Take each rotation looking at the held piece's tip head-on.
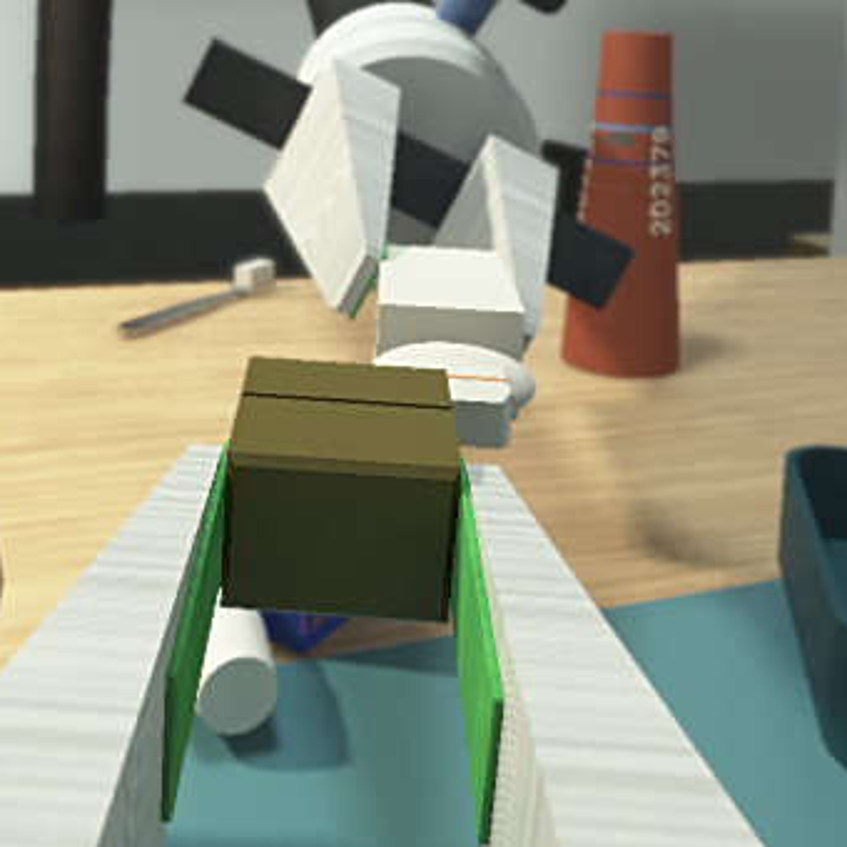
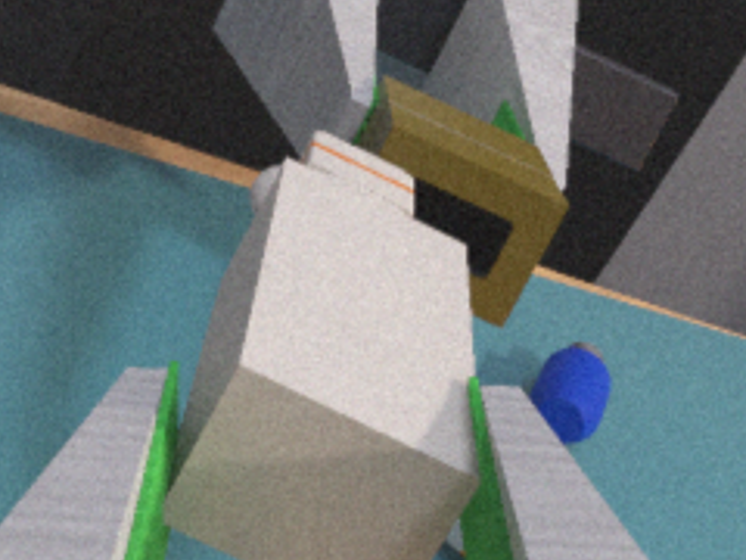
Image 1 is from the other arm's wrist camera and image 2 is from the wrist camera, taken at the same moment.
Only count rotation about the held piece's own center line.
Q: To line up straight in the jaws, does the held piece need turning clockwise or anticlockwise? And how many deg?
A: 24° clockwise
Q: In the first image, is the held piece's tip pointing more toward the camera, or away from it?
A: toward
